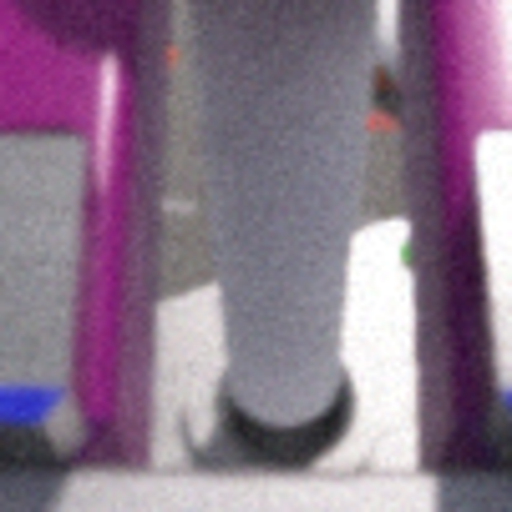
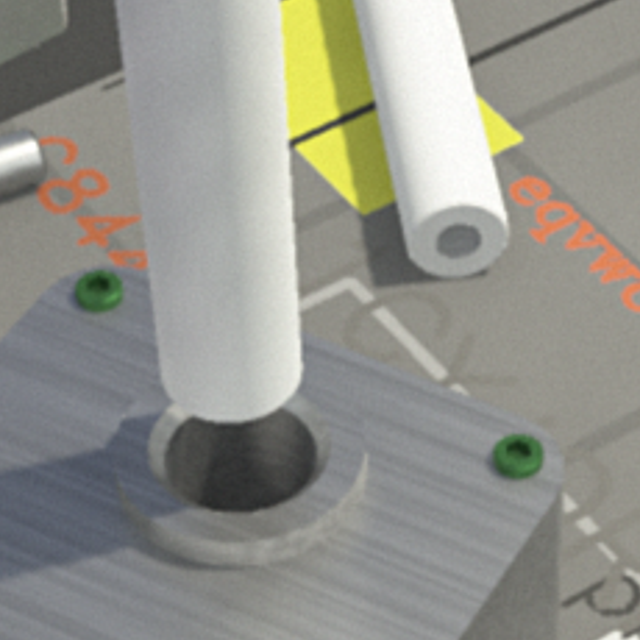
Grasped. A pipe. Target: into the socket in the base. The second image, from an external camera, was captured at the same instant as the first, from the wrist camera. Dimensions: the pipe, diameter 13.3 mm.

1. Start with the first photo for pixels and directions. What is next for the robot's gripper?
It's lined up and straight, so push it straight in.
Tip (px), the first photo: [283, 373]
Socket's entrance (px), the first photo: [285, 400]
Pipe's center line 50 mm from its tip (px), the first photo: [283, 194]
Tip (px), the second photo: [231, 370]
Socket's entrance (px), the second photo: [239, 446]
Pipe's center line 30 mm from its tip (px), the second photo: [209, 130]
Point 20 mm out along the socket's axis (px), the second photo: [224, 299]
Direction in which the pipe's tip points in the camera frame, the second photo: [-0.02, 0.60, 0.80]
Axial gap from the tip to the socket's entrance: 0.0107 m
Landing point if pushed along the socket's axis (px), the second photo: [239, 446]
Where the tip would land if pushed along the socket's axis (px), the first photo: [285, 400]
